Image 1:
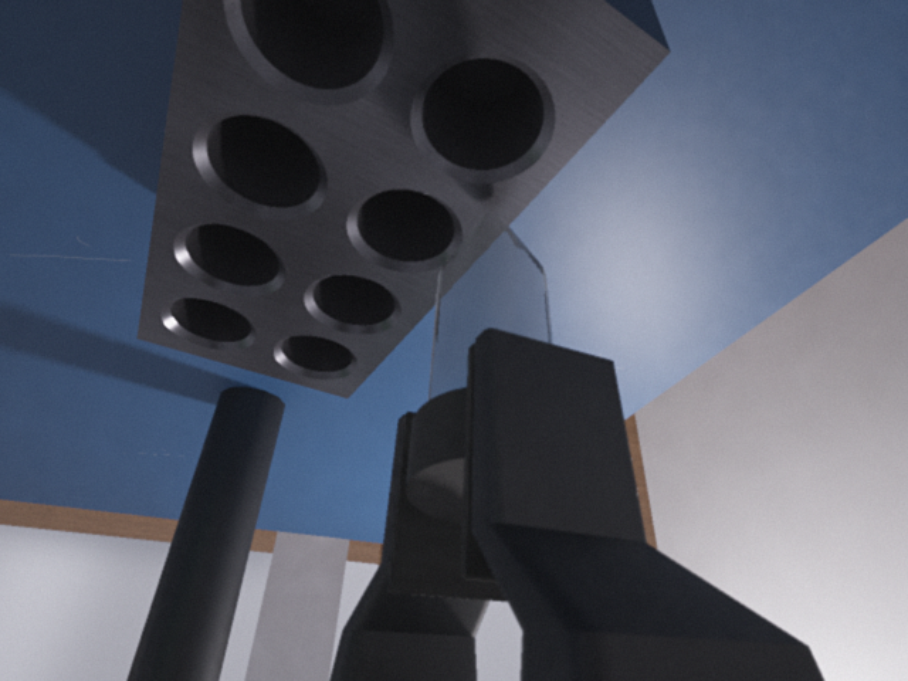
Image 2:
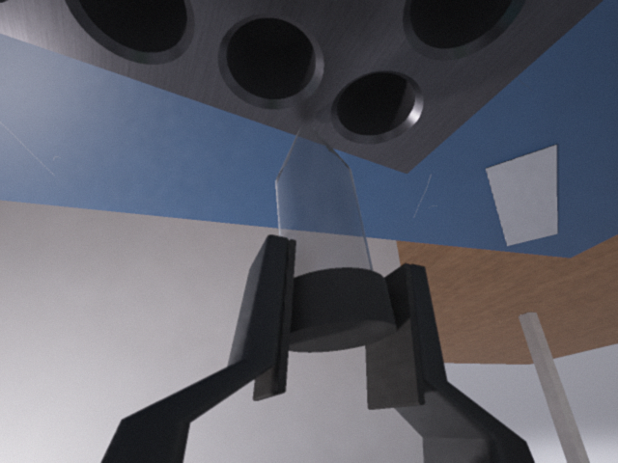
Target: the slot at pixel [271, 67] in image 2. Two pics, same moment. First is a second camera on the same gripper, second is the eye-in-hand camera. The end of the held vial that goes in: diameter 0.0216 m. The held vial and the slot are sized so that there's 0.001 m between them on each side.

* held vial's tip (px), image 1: [491, 222]
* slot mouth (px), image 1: [405, 234]
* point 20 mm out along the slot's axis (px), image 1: [396, 299]
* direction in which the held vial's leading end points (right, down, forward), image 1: [0.04, -0.78, 0.62]
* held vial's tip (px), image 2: [306, 132]
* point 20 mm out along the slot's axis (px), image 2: [269, 121]
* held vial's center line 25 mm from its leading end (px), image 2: [316, 198]
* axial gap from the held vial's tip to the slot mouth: 4 mm
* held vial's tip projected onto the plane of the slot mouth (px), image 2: [306, 123]
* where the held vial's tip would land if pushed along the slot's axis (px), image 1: [491, 211]
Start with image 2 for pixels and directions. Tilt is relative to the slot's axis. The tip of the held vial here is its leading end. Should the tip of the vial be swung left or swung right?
It should be swung right.
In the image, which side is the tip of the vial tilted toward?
Left
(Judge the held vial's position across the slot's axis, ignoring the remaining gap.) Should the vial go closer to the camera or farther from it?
Closer
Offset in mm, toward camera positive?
-19 mm
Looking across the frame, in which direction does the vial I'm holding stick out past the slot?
To the right.
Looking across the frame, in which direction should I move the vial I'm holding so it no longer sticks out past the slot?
To the left.
